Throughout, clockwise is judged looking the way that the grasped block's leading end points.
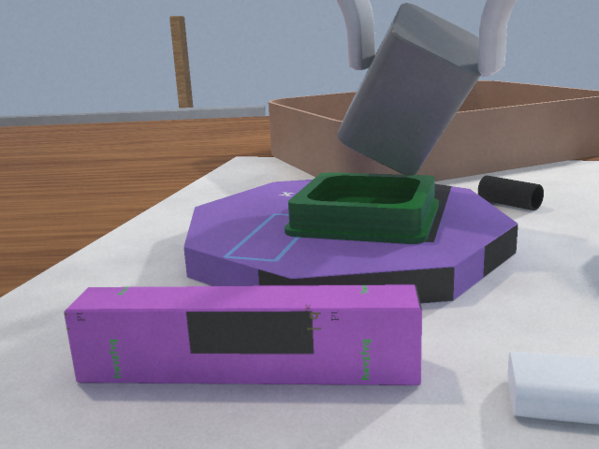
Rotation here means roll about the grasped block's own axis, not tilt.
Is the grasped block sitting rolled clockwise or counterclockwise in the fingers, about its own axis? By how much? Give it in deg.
counterclockwise, 21°
